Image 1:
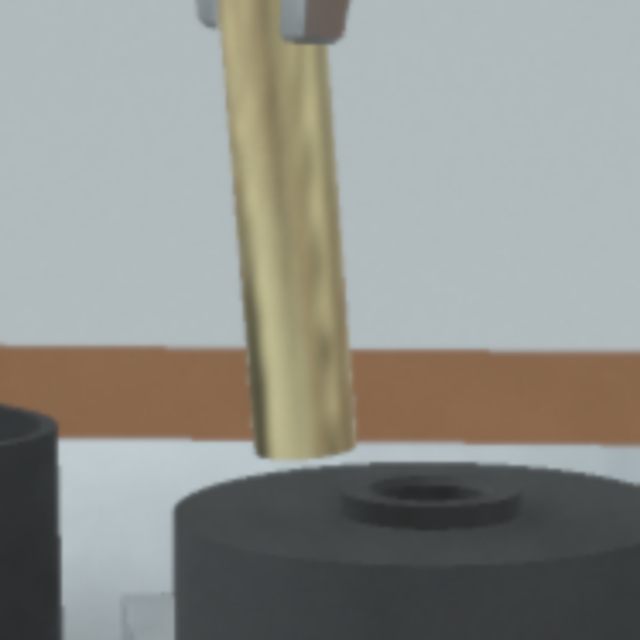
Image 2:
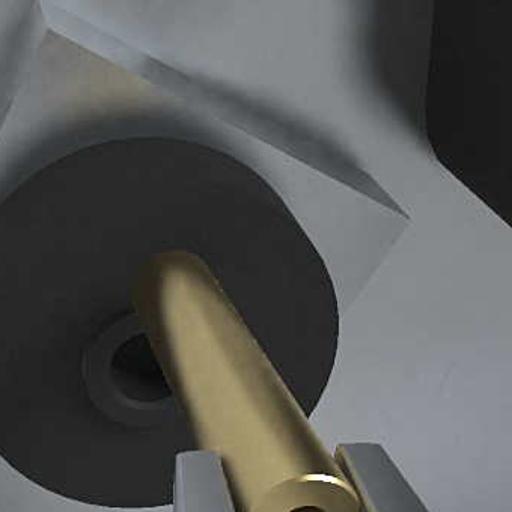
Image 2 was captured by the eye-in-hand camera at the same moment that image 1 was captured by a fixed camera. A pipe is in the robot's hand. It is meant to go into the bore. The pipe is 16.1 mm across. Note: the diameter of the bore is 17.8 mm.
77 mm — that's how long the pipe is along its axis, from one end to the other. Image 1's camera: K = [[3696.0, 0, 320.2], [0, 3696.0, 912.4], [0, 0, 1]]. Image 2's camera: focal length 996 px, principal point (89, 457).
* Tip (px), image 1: (305, 449)
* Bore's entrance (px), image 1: (431, 488)
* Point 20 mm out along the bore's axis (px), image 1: (431, 363)
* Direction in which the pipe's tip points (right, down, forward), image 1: [0.07, 0.95, 0.31]
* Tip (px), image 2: (172, 289)
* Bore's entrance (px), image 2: (152, 370)
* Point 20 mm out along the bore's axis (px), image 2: (168, 423)
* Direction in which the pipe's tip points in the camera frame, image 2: [-0.15, -0.54, 0.83]
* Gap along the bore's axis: 0.0085 m
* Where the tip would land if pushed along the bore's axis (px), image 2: (164, 270)
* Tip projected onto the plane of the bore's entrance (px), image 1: (305, 503)

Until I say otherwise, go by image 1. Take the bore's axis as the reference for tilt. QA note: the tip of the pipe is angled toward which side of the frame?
Right

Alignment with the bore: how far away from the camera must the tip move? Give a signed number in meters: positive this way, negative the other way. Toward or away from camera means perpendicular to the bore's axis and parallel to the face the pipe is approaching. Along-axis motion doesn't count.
0.0121

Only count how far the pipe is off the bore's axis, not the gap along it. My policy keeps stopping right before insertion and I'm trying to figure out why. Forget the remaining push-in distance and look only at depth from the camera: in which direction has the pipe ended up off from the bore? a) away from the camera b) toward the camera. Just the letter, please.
b

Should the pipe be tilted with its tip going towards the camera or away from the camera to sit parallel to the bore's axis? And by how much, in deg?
0°

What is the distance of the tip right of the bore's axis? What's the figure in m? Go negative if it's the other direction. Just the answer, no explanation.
-0.0199
